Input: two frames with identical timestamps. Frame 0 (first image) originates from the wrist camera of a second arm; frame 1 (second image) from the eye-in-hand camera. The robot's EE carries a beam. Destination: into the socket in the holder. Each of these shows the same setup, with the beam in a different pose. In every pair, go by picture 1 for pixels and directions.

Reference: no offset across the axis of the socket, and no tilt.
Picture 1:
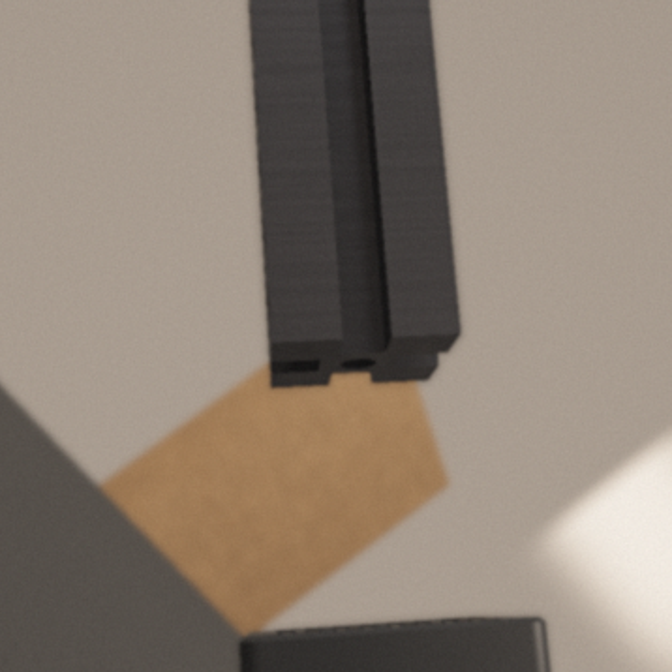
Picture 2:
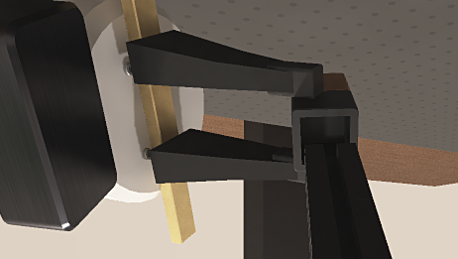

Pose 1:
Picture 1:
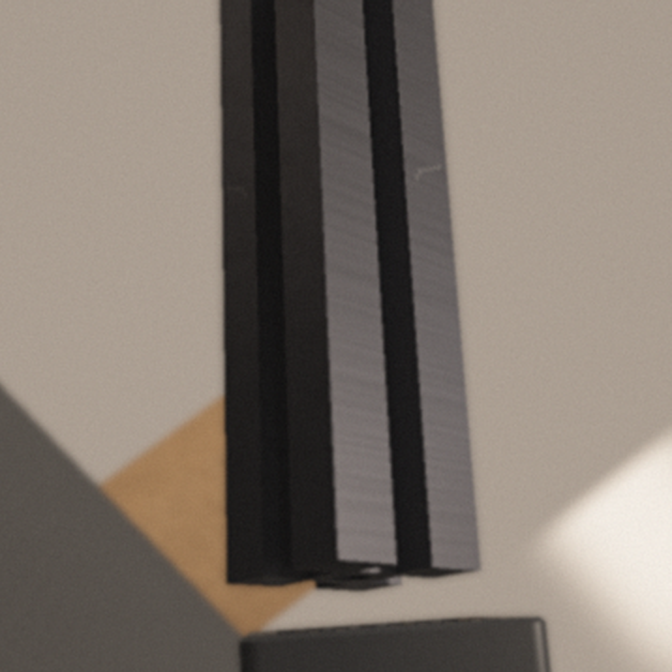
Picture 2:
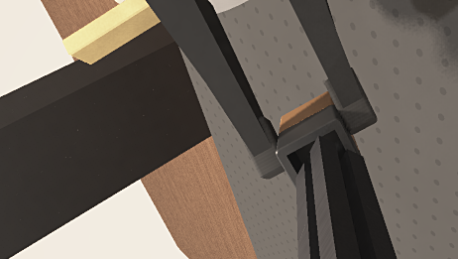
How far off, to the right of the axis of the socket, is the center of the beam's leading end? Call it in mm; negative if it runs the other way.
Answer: -2
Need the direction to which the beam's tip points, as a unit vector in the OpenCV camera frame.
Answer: [0.04, 0.96, -0.26]

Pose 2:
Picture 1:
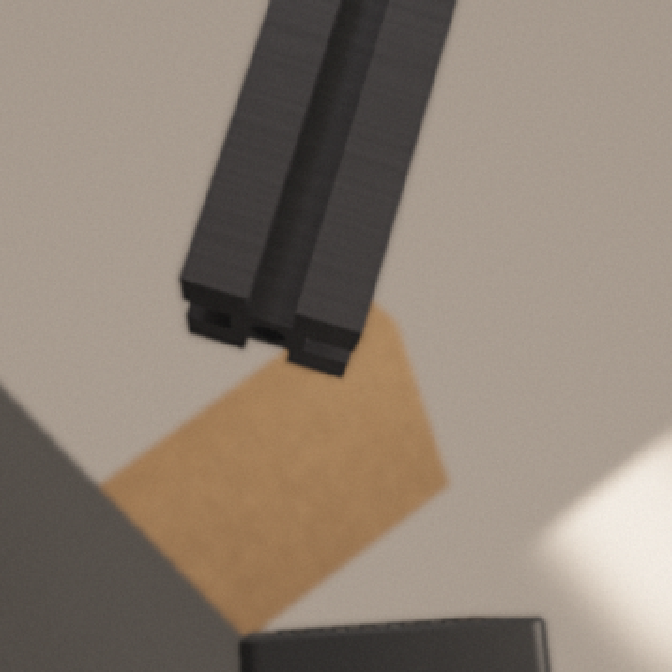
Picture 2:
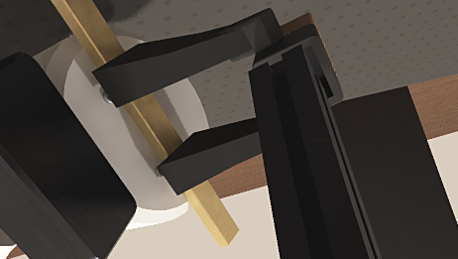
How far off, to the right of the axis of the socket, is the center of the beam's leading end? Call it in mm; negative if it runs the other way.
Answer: -8
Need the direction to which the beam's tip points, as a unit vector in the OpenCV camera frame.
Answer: [-0.27, 0.95, -0.18]

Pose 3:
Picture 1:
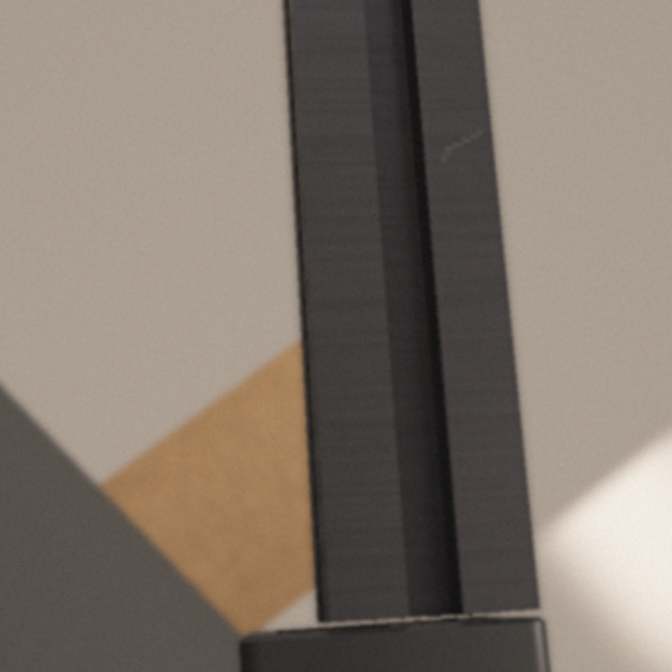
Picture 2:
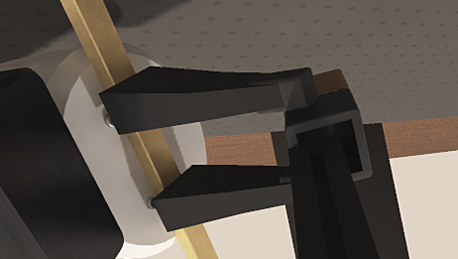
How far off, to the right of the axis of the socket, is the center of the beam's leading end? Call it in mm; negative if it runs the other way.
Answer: 3
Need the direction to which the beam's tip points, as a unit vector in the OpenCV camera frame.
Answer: [0.06, 0.98, -0.19]
